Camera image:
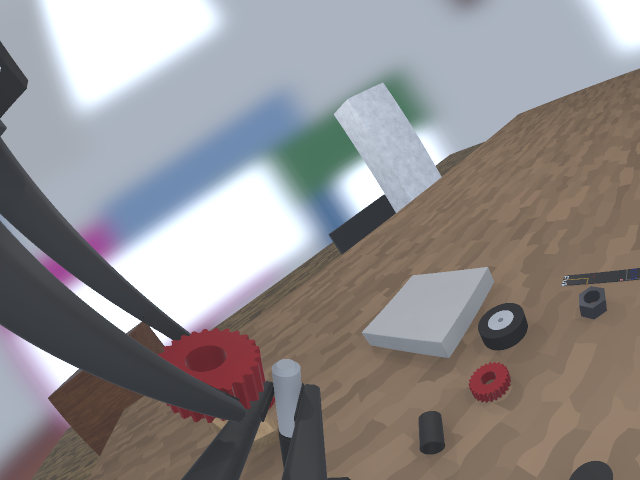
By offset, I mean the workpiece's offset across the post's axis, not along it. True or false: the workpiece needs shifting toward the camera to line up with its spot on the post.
False

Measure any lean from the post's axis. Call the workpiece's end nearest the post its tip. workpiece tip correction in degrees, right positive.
-3

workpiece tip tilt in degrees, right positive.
3

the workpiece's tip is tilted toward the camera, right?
no

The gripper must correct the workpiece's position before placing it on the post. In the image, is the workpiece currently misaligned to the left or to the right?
To the left

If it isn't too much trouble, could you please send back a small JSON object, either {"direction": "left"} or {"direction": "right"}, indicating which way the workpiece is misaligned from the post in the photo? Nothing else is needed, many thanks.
{"direction": "left"}

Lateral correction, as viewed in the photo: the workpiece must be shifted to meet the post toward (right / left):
Right
